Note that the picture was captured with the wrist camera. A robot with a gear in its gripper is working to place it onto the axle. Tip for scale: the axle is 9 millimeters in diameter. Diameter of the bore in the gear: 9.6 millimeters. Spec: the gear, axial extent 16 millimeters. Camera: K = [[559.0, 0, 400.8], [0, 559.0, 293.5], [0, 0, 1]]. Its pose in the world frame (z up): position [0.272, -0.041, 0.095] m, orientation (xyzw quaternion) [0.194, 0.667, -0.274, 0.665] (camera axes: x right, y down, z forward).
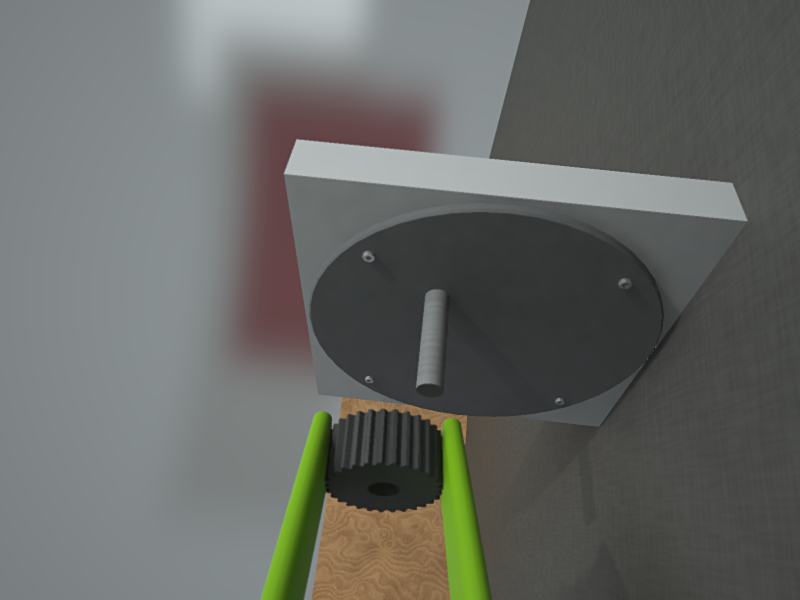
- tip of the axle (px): (429, 390)
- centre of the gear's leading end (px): (386, 437)
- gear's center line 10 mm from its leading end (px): (384, 468)
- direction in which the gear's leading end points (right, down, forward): [0.03, -0.74, 0.67]
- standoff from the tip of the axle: 16 mm
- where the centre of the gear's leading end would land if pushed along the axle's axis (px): (392, 391)
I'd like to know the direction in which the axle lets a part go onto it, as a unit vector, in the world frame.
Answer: [0.00, -1.00, 0.00]
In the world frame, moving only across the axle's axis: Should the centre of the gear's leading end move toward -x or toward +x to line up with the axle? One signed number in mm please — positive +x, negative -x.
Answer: -4
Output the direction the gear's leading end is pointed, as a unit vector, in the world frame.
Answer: [0.06, -1.00, 0.07]
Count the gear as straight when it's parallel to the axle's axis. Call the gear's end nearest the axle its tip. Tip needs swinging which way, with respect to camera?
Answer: Toward the camera.
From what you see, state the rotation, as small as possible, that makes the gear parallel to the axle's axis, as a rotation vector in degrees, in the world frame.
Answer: [4, 0, -4]
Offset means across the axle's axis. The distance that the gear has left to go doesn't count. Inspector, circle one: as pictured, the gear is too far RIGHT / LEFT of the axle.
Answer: Left
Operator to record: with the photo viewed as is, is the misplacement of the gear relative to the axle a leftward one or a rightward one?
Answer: Leftward
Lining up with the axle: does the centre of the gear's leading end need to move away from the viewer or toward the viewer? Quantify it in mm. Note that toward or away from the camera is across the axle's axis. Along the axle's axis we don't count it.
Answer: 4 mm toward
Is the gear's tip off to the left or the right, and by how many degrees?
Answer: The left, 4°
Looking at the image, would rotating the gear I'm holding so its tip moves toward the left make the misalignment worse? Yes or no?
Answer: Yes
